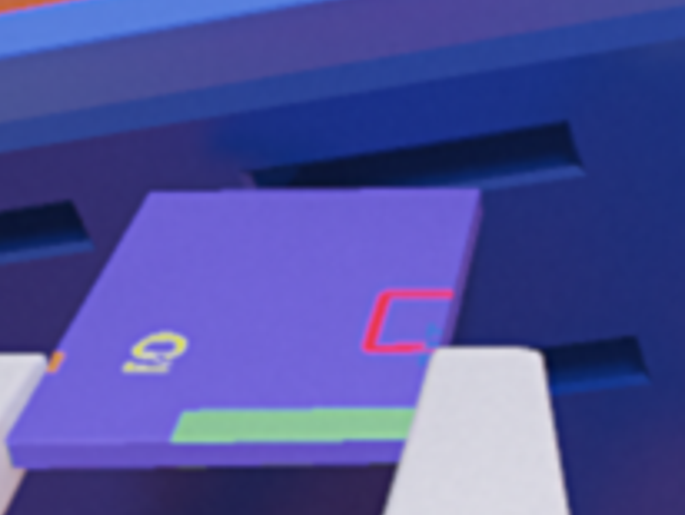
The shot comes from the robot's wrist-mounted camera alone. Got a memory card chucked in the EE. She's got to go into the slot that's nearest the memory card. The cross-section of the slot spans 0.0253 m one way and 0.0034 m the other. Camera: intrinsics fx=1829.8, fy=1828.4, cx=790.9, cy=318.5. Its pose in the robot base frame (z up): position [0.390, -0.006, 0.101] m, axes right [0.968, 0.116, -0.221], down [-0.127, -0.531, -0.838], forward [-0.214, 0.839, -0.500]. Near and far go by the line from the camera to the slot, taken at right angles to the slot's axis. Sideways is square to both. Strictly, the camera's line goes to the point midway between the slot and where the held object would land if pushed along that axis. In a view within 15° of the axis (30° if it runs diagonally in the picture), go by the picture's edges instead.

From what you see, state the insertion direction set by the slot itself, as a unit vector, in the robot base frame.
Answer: [0.00, 1.00, 0.00]

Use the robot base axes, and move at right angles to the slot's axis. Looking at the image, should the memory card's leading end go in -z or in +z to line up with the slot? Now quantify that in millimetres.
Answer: -z, 0.2 mm

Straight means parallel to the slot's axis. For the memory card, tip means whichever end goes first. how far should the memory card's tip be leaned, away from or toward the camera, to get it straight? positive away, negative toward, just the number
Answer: -6°

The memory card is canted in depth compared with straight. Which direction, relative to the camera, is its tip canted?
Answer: Away from the camera

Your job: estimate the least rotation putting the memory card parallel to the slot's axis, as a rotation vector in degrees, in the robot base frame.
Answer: [-1, 0, -8]

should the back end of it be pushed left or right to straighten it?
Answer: left

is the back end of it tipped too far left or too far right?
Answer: right

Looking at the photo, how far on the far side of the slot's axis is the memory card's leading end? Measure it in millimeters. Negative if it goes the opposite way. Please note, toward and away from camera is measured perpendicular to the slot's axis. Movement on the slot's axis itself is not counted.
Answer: 4.6

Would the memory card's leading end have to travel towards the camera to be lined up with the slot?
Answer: Yes

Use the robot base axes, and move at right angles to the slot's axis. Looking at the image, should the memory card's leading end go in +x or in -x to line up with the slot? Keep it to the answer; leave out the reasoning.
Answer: +x

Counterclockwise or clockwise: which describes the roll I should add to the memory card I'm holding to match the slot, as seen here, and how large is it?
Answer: Counterclockwise, 13°.

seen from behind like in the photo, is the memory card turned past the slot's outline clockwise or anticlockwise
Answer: clockwise
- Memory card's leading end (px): (317, 202)
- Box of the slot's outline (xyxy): [247, 127, 576, 217]
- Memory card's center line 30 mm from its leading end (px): (220, 433)
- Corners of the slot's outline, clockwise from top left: (247, 178), (562, 127), (576, 169), (263, 217)
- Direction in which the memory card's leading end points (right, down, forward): [-0.03, -0.52, 0.86]
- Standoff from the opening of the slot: 3.0 mm
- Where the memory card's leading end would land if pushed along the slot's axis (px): (330, 183)
